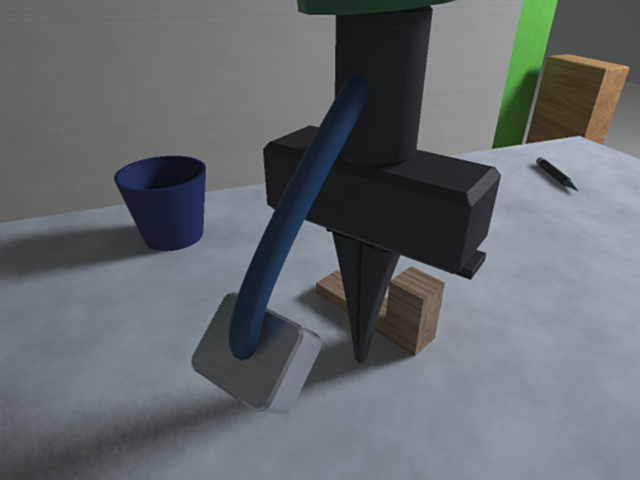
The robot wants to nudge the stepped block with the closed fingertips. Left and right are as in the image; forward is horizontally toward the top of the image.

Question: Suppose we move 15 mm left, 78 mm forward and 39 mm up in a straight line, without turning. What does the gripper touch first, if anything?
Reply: Nothing
